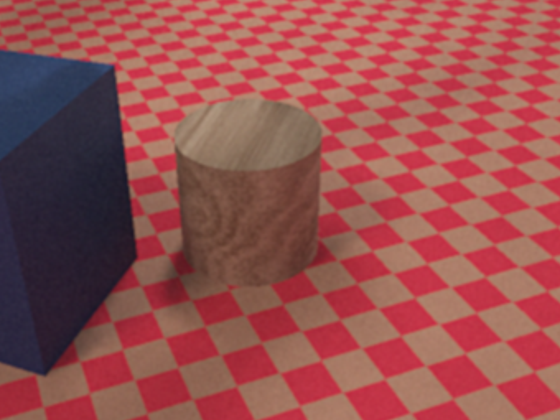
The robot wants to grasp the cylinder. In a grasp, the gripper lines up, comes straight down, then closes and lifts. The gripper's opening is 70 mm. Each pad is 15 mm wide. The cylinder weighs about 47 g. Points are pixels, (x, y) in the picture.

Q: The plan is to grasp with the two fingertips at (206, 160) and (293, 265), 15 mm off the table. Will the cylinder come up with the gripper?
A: Yes.
